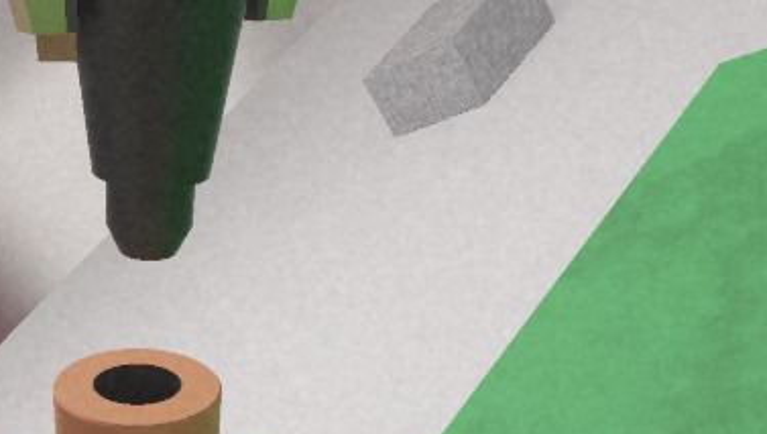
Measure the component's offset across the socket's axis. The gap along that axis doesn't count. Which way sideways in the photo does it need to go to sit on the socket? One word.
left
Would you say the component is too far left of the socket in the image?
No
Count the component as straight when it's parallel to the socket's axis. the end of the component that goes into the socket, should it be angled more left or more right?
right
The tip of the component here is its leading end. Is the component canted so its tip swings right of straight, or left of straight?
Left
